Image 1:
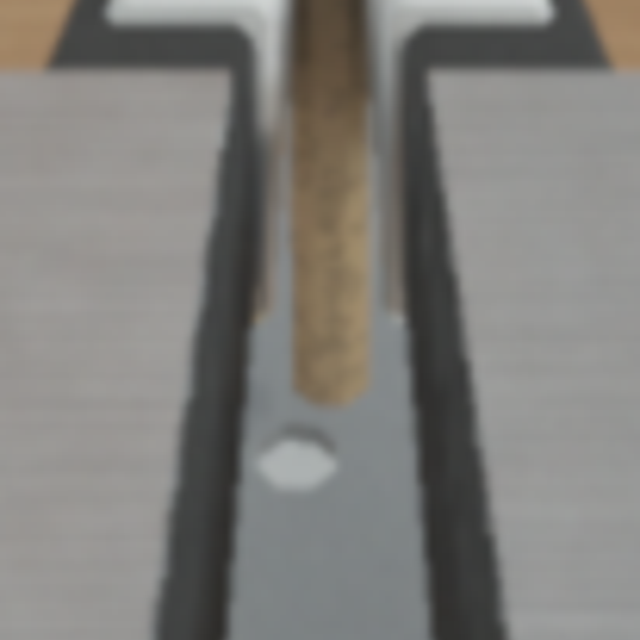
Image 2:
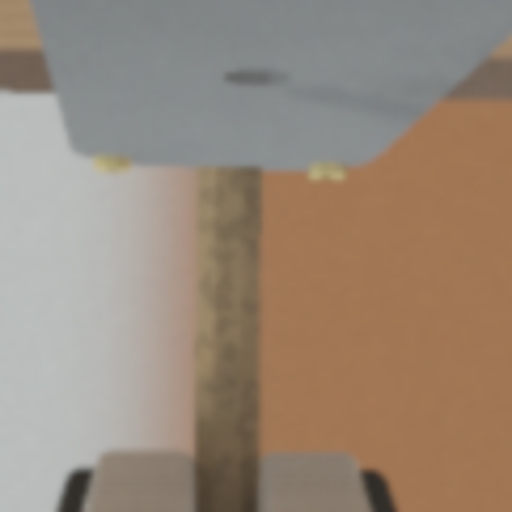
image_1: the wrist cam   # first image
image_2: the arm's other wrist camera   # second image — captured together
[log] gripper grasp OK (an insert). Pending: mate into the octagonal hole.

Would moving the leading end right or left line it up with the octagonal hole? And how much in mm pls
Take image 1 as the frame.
left, 3 mm
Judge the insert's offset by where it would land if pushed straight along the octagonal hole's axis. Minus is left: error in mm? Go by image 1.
3 mm
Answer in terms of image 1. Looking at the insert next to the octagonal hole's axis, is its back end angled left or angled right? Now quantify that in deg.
left, 1°
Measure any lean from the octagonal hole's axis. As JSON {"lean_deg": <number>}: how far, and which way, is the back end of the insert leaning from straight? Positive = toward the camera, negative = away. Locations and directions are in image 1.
{"lean_deg": -5}
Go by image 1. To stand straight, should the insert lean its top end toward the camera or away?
toward
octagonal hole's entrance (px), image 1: x=296, y=454
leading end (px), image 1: x=329, y=378
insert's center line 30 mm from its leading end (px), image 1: x=329, y=77
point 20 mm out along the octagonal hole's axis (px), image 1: x=298, y=280
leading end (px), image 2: x=229, y=168
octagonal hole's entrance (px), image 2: x=258, y=78
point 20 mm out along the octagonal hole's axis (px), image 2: x=254, y=275
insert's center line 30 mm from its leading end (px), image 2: x=226, y=466
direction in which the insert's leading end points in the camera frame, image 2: [0.01, -1.00, -0.02]
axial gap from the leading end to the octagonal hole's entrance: 9 mm
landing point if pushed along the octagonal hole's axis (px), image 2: x=231, y=76
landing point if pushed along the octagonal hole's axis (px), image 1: x=328, y=457
